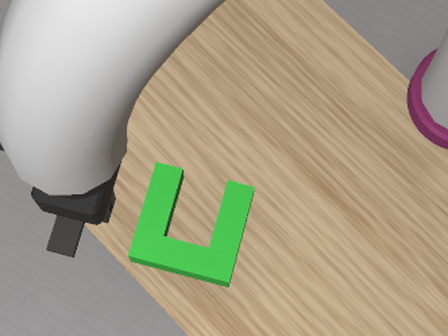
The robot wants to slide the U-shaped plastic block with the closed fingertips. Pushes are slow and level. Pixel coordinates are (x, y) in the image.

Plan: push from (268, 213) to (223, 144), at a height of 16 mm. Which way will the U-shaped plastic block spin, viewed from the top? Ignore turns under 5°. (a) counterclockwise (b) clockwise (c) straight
a
